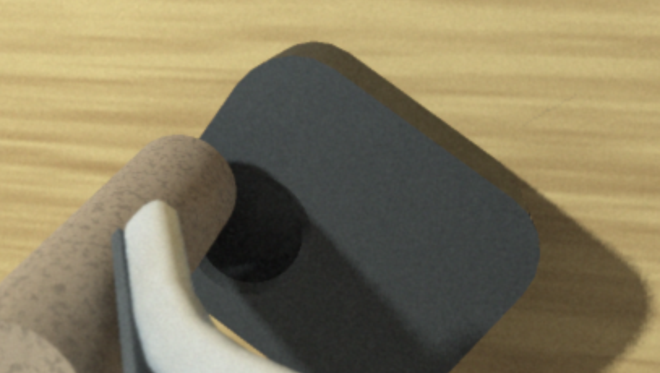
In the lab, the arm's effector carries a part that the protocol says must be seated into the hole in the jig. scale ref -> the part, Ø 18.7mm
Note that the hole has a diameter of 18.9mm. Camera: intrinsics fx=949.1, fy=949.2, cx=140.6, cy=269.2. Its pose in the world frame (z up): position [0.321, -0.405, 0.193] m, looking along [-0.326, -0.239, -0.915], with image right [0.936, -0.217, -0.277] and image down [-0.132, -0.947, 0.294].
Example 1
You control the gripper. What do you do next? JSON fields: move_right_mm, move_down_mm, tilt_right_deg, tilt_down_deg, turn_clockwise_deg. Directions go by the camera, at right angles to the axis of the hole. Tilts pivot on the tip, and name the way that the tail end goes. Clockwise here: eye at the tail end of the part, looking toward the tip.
{"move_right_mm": 9.9, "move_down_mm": 9.9, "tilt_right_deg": 2, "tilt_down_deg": -7, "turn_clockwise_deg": 0}

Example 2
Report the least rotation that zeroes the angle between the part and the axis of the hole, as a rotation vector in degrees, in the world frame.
[-6, 4, 0]

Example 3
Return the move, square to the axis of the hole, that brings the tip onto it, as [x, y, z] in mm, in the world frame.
[7.4, -11.9, 0.0]

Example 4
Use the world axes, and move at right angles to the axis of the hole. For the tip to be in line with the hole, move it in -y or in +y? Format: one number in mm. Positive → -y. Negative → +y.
12

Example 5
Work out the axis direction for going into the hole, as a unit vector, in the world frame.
[0.00, 0.00, -1.00]

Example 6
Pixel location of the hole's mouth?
(248, 235)

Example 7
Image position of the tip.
(181, 188)

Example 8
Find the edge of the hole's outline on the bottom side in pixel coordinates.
(246, 285)

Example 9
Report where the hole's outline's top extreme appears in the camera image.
(249, 183)

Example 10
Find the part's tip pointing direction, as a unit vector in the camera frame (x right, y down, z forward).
[0.31, -0.40, 0.86]

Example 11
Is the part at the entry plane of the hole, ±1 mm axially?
No

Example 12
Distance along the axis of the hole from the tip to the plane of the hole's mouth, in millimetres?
10 mm

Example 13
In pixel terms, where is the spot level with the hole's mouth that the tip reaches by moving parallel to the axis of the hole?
(194, 176)
